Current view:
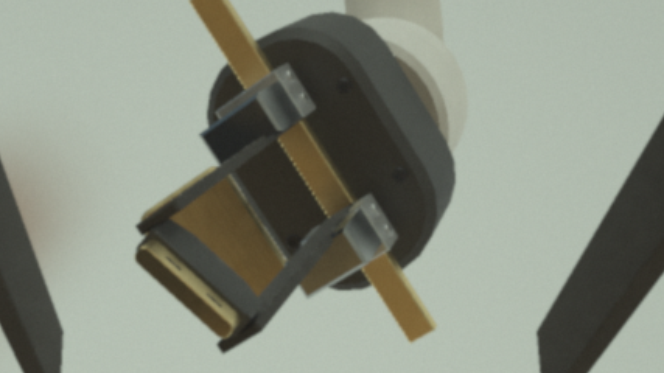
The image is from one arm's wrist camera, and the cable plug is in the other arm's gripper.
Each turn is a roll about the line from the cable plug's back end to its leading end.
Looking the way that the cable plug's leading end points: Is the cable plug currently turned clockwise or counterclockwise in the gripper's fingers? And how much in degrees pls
Clockwise, 15°

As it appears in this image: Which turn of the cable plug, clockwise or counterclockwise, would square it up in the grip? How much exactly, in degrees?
Clockwise, 15°

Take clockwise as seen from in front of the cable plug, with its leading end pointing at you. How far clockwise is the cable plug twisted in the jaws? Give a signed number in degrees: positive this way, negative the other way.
-15

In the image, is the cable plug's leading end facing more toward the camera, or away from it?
Toward

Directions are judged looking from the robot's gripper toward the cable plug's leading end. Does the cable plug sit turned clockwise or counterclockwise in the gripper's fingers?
Clockwise
